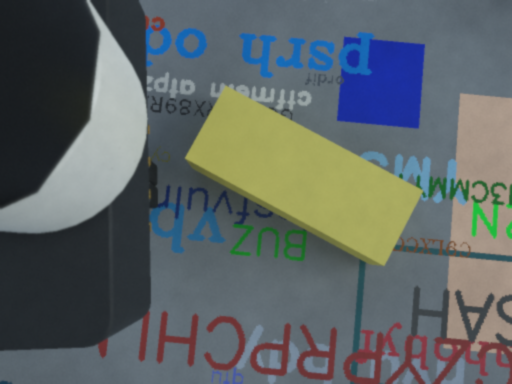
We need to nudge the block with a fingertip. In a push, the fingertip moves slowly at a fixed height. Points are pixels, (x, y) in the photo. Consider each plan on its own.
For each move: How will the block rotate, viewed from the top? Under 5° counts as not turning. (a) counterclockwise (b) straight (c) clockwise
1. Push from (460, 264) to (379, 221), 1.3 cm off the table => b
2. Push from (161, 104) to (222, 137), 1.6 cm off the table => b
